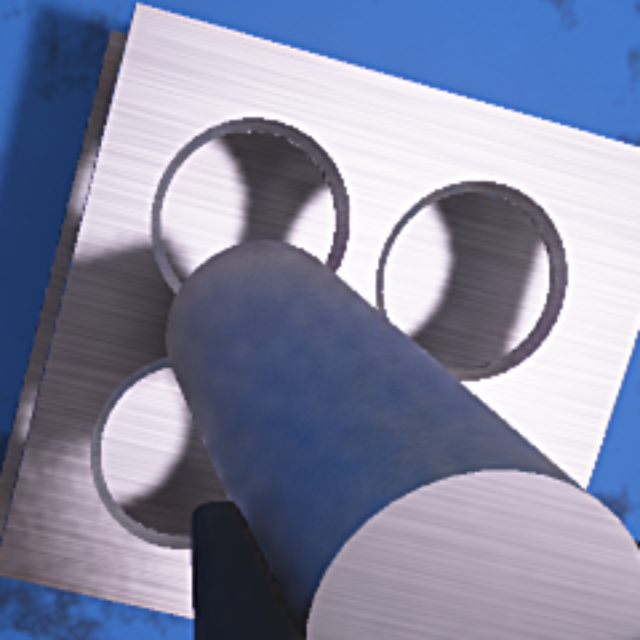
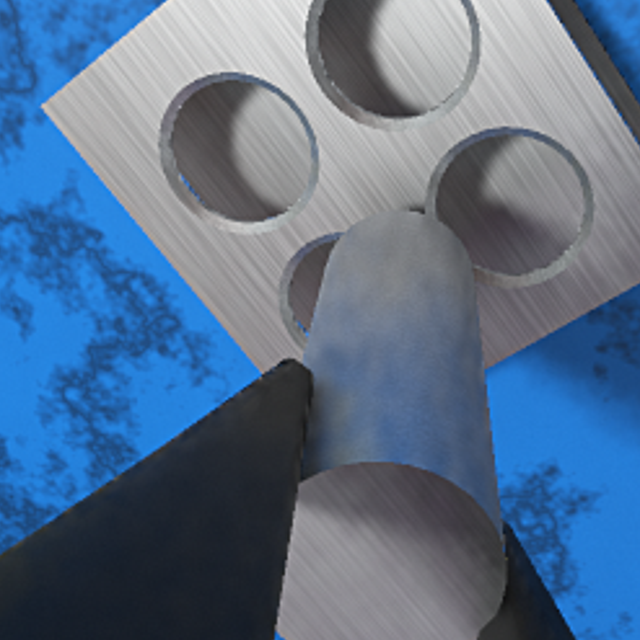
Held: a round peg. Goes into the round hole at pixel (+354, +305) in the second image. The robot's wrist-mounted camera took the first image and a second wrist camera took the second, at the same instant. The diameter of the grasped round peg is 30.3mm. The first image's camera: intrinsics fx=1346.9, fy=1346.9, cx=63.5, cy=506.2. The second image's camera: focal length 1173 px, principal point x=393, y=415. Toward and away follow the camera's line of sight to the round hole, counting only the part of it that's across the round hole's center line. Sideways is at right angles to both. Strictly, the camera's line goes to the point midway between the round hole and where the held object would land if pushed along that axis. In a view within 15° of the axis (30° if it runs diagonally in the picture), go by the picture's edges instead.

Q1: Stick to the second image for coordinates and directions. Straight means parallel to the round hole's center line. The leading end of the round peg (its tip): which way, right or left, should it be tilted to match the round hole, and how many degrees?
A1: Right, 5.6°
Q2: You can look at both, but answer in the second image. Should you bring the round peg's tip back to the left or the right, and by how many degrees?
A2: The right, 5.6°
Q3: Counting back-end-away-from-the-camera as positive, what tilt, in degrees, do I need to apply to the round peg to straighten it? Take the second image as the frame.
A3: 8.0 degrees
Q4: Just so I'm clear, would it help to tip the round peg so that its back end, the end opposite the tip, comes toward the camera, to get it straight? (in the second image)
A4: No
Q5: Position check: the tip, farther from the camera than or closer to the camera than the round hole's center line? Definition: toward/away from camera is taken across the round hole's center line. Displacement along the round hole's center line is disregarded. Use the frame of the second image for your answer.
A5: Closer
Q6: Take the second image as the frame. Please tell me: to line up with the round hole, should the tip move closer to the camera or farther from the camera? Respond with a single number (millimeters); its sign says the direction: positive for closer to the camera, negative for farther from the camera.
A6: -16
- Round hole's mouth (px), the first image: x=251, y=223
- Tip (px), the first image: x=258, y=334
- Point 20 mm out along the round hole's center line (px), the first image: x=281, y=223
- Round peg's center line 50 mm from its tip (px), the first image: x=328, y=428
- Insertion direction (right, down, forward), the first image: [-0.10, -0.20, 0.97]
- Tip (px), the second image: x=399, y=283
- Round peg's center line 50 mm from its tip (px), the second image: x=392, y=380
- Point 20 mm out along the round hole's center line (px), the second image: x=335, y=346
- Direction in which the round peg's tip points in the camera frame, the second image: [0.03, -0.42, 0.91]
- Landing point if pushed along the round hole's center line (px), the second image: x=410, y=256
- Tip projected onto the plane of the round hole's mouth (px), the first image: x=239, y=327
